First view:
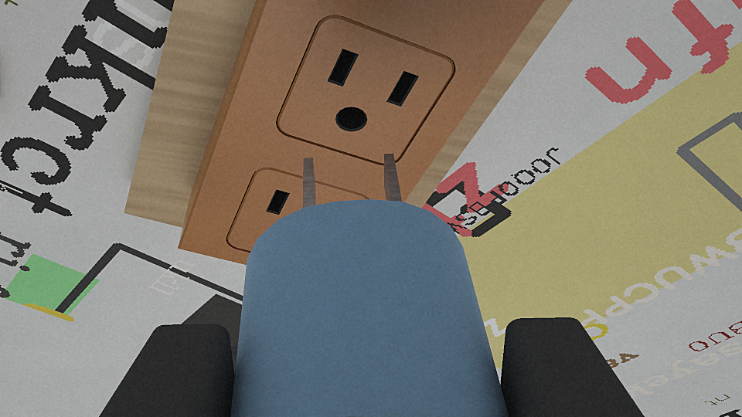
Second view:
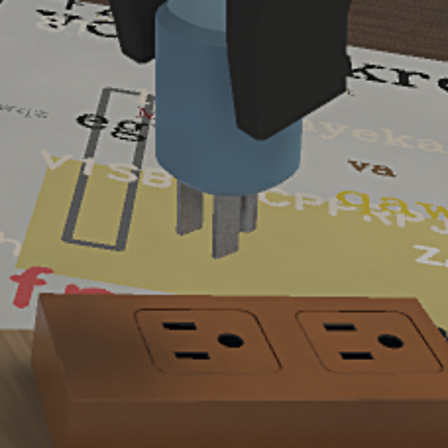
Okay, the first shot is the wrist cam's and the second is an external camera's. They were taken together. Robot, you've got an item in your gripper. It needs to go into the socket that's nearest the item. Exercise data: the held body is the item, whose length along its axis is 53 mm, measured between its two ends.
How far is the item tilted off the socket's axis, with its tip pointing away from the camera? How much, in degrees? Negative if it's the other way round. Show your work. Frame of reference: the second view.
If it were straight, the item would be seen about 63° from end-on
It's seen about 60° from end-on
Its back end leans 63 - 60 = 3° closer to the camera, so its tip points farther from the camera
=> 3

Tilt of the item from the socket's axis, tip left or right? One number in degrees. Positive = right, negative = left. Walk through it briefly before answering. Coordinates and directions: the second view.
Tip at [225, 236]
30 mm back along its center line: [229, 111]
If it were straight, that would be at [249, 111]
The difference has a component of 19.5 px left
At about 4.74 px/mm, that's 19.5 / 4.74 = 4.1 mm
Its back end leans asin(4.1 / 30) = 8° that way, so its tip points right
=> 8

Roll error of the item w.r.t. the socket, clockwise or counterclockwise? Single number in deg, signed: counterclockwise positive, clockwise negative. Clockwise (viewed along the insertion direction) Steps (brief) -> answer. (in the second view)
Across its tip, its midline runs from [196, 247] to [253, 225]
Matched to the socket, that would run from [189, 240] to [260, 232]
So it's rolled about 24° counterclockwise
=> 24

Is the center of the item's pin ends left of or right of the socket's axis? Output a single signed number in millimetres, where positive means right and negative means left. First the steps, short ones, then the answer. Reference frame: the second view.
Tip at [225, 236], socket at [206, 340]
Gap along the axis ≈ 29.4 mm
Pushed straight in, it lands at [204, 347]
Its miss has a component of 1.1 px left
Scale that way ≈ 4.29 px/mm
Offset = 1.1 / 4.29 = 0.3 mm
=> -0.3

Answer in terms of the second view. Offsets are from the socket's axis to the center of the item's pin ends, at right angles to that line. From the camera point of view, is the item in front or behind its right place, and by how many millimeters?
In front, 3.4 mm

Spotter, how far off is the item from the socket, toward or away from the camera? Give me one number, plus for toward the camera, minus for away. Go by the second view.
+3.4 mm
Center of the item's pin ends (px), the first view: [350, 195]
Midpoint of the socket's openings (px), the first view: [362, 98]
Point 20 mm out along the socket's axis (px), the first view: [363, 167]
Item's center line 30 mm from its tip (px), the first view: [361, 337]
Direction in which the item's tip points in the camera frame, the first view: [-0.07, -0.63, 0.77]
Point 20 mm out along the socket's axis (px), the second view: [220, 266]
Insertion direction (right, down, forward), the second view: [-0.14, 0.83, 0.54]
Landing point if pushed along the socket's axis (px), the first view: [350, 88]

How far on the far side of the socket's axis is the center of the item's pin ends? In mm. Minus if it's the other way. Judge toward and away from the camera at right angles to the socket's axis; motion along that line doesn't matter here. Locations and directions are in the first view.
-2.5

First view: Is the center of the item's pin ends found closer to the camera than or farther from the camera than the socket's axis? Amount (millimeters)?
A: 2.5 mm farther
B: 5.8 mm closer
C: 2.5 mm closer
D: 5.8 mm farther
C
